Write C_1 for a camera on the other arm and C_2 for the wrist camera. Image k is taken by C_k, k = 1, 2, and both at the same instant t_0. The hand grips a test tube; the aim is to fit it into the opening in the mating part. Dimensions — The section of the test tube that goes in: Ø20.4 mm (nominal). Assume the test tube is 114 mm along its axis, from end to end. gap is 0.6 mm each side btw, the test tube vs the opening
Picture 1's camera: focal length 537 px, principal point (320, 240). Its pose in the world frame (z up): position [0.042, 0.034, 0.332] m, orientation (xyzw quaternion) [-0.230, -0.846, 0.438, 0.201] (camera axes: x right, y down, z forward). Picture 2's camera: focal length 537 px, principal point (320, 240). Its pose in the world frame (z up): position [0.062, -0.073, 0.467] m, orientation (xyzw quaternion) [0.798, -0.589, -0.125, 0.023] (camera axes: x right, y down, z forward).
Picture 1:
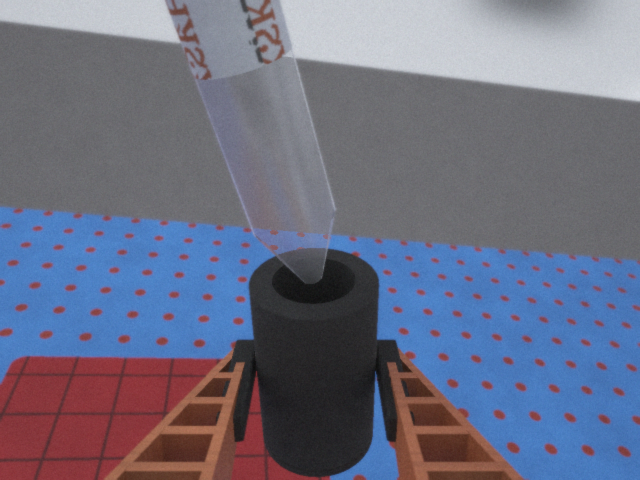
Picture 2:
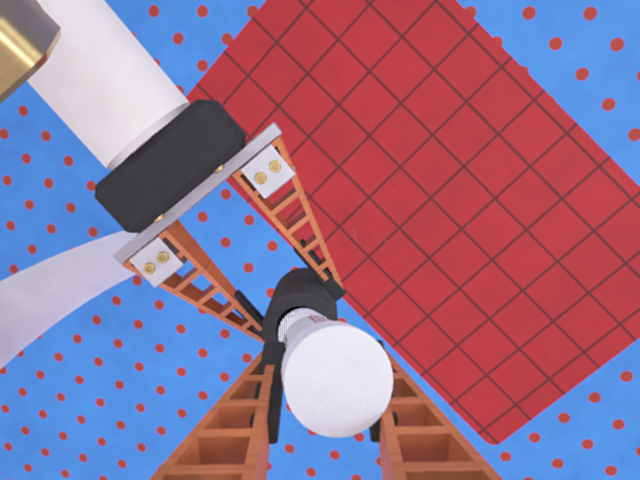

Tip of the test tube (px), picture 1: (312, 277)
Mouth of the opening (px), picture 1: (313, 279)
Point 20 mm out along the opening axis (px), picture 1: (311, 208)
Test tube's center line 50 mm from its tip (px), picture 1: (252, 90)
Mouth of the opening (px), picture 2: (300, 329)
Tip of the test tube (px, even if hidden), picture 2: (300, 329)
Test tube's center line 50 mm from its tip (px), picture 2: (311, 344)
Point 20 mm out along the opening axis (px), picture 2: (298, 345)
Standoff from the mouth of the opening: 0.8 mm
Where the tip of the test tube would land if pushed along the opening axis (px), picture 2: (300, 328)
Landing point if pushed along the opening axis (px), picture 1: (312, 280)

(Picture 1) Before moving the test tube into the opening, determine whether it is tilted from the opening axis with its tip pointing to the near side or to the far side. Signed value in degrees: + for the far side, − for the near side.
5

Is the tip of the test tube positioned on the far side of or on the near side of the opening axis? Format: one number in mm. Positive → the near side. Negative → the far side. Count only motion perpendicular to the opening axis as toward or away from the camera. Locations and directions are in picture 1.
0.4

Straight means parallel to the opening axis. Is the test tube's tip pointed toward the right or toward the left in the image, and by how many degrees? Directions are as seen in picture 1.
Toward the right, 13°

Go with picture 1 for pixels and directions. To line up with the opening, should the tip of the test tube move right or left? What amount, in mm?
Right, 0.3 mm

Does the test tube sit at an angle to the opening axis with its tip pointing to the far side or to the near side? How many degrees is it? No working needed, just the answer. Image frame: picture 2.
Far side, 13 degrees

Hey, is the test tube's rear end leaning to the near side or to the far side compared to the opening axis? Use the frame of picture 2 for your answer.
Near side

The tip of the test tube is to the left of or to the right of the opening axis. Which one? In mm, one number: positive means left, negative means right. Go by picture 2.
0.1
